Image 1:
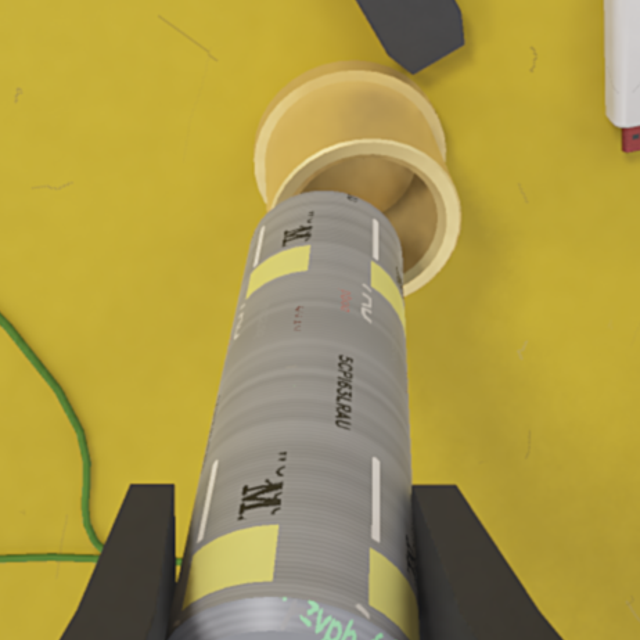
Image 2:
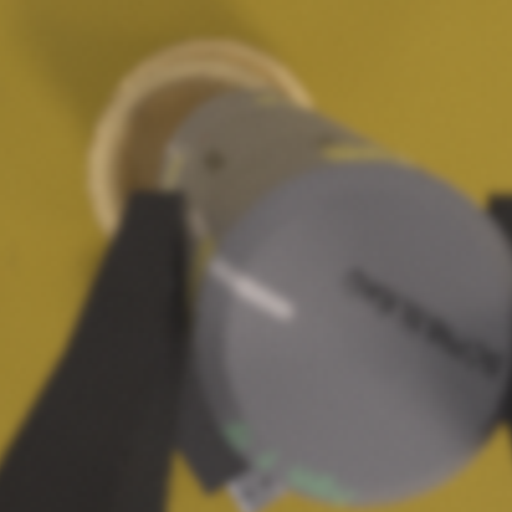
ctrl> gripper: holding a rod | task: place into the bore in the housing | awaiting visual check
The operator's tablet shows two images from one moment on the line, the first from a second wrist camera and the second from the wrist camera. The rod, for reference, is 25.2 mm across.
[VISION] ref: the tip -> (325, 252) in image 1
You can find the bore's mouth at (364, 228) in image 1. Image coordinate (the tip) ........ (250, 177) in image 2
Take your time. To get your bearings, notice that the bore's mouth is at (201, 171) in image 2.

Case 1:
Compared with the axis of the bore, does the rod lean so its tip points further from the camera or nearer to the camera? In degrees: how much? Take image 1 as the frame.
2° further
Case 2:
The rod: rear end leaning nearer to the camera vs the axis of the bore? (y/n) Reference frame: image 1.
Yes
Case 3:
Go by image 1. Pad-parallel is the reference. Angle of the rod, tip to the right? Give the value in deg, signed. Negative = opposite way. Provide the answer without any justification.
7
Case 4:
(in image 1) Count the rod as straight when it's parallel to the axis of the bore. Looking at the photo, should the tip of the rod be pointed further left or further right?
It should be pointed further left.
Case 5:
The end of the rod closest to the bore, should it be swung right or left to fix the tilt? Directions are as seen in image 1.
It should be swung left.
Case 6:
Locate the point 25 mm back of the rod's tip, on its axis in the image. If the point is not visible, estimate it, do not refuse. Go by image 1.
(317, 339)
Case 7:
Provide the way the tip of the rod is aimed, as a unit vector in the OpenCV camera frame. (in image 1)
[0.13, -0.54, 0.83]
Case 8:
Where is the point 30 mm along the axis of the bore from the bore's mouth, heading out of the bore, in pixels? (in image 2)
(188, 203)
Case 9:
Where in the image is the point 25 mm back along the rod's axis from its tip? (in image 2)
(272, 206)
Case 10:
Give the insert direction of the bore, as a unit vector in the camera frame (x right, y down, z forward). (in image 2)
[0.01, 0.06, 1.00]
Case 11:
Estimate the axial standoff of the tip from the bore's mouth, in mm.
8
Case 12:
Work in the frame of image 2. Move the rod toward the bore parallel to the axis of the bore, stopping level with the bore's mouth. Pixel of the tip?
(251, 170)
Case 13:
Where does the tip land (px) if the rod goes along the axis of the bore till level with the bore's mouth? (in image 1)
(322, 229)
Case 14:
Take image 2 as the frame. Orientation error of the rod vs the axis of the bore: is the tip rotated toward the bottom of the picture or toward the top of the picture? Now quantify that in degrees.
0°
